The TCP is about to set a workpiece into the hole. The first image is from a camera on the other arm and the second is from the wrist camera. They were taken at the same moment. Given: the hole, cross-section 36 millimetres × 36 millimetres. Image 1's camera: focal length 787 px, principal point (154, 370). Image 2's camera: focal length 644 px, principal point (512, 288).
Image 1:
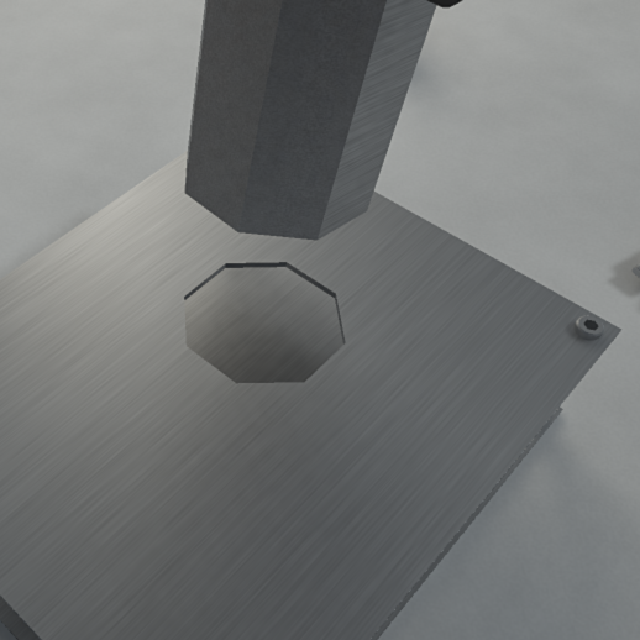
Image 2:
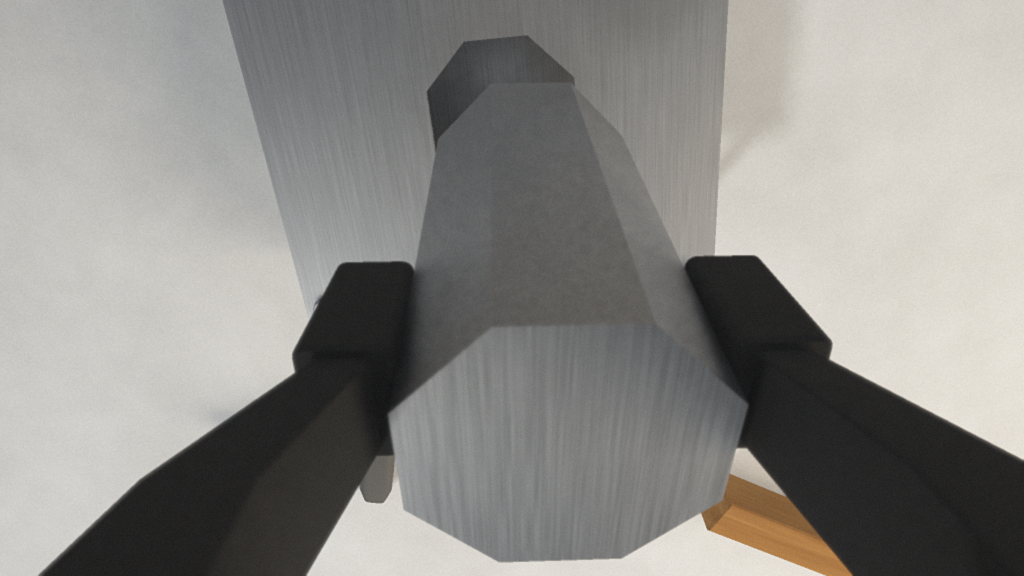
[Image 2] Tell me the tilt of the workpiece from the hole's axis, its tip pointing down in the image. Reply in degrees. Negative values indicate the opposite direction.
-7
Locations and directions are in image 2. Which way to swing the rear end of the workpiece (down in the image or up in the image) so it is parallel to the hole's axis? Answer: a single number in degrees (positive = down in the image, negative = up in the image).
-7
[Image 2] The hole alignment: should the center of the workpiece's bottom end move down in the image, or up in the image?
up
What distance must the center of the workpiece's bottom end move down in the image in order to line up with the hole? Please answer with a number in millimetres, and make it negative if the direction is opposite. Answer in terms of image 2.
-3.6
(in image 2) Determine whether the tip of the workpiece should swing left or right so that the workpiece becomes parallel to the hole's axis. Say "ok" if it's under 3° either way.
ok
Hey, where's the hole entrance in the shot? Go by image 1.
(262, 319)
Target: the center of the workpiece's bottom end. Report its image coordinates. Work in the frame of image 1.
(274, 179)
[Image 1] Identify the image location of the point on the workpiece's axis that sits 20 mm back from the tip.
(295, 86)
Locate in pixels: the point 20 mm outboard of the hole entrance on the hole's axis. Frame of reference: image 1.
(271, 258)
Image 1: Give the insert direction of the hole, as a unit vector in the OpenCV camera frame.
[0.02, 0.59, 0.81]
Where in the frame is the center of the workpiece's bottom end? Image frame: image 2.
(529, 172)
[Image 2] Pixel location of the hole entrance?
(503, 115)
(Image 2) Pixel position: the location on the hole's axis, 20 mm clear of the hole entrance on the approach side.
(503, 135)
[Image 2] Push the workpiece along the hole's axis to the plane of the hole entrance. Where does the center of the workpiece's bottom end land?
(523, 130)
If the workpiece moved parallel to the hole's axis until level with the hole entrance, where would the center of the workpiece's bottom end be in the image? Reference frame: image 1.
(258, 298)
